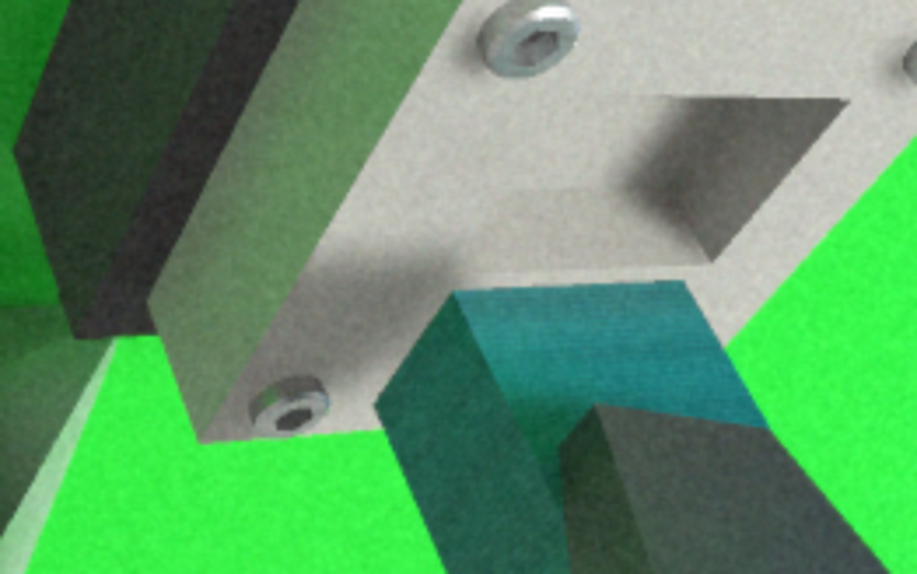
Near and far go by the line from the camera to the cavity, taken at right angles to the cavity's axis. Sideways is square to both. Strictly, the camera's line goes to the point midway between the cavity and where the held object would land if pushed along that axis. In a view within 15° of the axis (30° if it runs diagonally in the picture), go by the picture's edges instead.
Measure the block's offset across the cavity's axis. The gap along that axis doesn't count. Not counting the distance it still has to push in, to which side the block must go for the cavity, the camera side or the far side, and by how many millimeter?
To the far side, 6 mm.
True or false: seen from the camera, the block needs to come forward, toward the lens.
False
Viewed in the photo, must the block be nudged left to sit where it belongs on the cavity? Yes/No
No
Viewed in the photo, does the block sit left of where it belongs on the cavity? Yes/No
Yes
